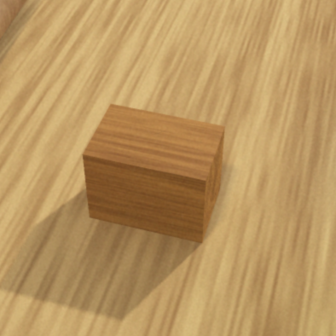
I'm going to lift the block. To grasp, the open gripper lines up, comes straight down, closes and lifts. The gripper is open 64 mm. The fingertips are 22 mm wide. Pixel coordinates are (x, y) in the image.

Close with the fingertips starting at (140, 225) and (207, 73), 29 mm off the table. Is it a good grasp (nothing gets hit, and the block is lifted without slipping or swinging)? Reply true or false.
false
